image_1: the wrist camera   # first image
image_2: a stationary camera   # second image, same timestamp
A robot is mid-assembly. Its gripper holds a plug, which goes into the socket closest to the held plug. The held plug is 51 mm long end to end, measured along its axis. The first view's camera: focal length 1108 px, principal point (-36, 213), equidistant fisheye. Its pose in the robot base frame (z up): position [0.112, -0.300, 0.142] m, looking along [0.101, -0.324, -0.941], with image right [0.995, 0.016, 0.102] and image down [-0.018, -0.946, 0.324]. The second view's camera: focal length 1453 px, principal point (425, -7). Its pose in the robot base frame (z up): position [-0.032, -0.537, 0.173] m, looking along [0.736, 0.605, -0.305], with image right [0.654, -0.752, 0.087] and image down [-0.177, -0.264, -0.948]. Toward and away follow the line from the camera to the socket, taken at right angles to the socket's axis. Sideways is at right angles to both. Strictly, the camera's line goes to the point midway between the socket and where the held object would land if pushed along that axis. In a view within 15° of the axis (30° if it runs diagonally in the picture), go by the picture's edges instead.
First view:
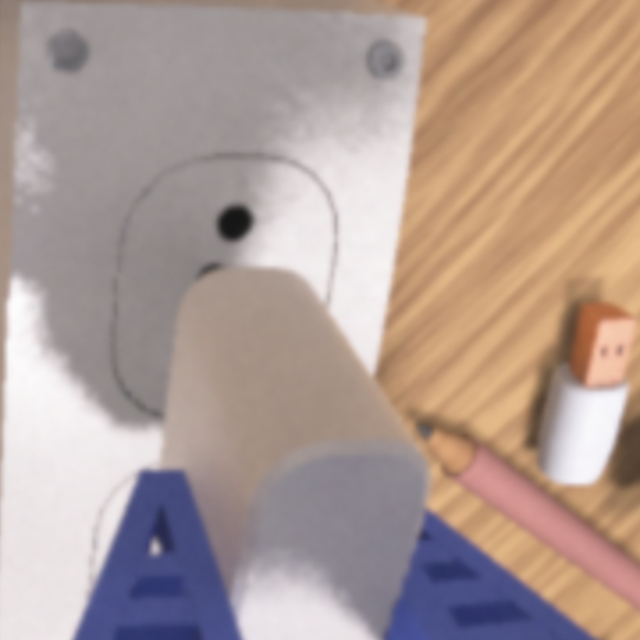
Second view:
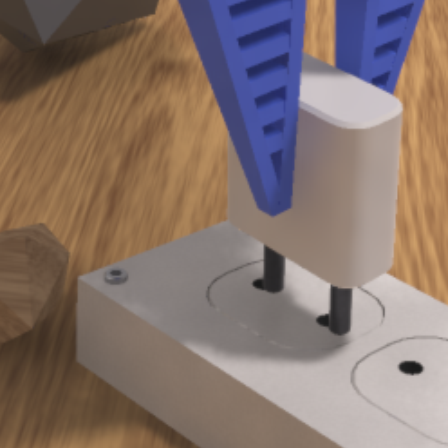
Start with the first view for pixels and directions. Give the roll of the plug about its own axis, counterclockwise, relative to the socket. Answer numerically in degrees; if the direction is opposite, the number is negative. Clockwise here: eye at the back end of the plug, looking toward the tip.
0
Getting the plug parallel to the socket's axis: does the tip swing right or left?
Left
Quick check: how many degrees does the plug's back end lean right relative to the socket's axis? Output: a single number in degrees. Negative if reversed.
-6
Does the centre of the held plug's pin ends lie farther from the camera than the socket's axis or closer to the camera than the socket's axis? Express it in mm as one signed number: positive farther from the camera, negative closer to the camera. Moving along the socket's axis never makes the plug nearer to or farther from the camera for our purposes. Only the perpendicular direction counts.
2.7
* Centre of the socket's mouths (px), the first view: (226, 294)
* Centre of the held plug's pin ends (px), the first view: (204, 346)
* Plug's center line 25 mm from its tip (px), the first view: (250, 457)
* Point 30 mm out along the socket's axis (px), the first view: (317, 407)
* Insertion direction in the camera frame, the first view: [-0.10, -0.32, 0.94]
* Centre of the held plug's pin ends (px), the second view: (306, 308)
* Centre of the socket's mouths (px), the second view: (295, 301)
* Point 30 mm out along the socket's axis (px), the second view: (304, 168)
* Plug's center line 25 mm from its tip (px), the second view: (309, 201)
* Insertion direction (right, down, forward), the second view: [-0.09, 0.95, 0.31]
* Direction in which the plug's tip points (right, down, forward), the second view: [-0.06, 0.91, 0.40]
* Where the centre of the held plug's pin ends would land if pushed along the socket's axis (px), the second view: (305, 318)
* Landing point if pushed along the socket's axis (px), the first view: (198, 338)
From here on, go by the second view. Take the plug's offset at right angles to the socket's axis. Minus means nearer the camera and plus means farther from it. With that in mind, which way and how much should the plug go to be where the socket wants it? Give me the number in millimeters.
+6.4 mm
